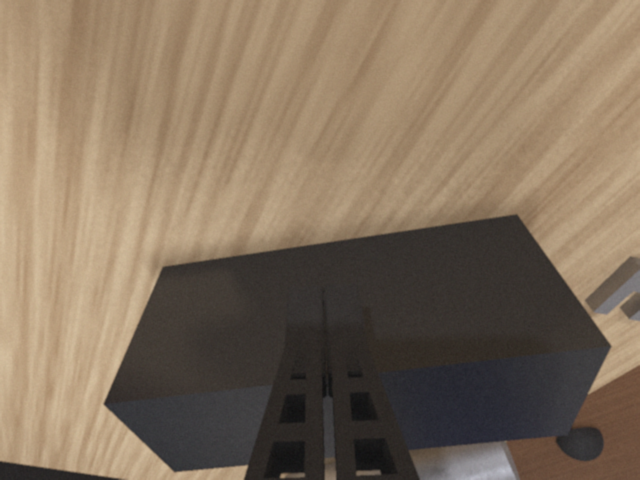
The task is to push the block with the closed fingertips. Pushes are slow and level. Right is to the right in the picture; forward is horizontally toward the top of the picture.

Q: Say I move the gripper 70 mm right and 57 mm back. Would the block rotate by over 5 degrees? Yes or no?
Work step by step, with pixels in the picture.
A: The push goes from (324, 297) to (518, 401).
In the picture, it goes mostly right.
The center of mass is at (346, 343). Projected to the push's height, it's at (351, 408).
The push's line passes above the center of mass.
Pushing right, above the center of mass, turns it clockwise.
Answer: Yes
